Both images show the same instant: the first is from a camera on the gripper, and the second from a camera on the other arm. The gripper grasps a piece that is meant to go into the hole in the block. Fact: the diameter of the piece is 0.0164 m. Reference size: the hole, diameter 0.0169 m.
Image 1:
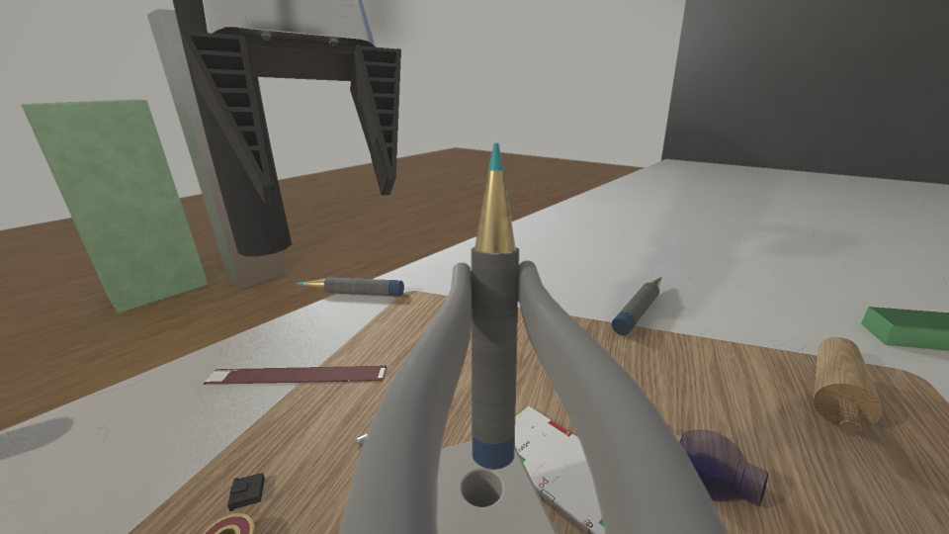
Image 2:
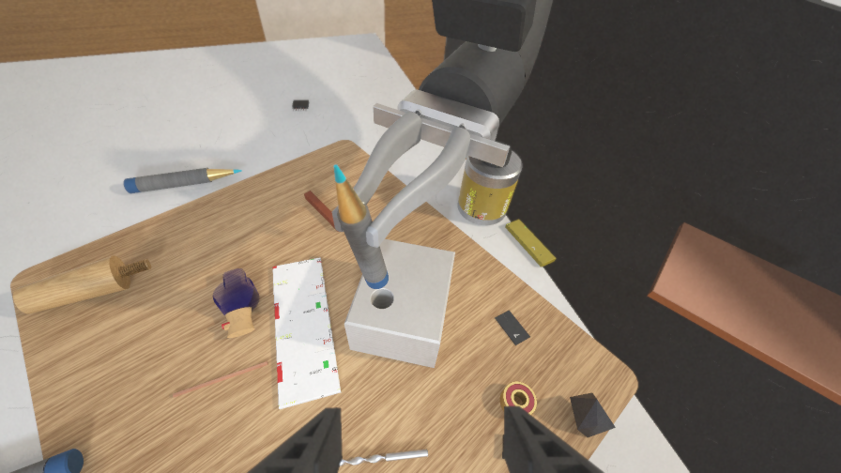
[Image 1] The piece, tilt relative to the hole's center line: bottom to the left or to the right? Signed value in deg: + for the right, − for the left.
-1
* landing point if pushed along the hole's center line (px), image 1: [493, 491]
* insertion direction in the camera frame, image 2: [-0.05, 0.64, 0.76]
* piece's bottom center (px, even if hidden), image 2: [377, 279]
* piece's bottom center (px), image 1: [493, 456]
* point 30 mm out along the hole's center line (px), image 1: [480, 432]
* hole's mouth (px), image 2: [382, 298]

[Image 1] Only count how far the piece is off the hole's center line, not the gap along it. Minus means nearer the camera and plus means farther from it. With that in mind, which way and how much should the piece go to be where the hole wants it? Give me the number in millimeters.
+2.0 mm

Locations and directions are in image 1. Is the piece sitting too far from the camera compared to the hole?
No
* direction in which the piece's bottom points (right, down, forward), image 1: [0.00, 0.97, 0.23]
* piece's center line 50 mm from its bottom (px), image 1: [494, 335]
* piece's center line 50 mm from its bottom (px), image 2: [364, 243]
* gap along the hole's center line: 19.7 mm

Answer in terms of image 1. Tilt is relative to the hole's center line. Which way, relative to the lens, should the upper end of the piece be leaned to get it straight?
Toward the lens

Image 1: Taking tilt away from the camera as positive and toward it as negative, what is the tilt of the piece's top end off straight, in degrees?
+11°
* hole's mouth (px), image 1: [482, 486]

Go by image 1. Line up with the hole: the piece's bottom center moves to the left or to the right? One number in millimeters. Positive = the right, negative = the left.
-4.6

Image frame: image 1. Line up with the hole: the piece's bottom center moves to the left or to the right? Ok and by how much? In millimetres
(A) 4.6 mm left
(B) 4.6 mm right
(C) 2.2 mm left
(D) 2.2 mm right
A
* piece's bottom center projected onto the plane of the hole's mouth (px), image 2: [378, 293]
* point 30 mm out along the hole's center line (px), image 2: [381, 275]

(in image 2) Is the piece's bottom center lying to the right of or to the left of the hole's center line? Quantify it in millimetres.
left, 2.6 mm
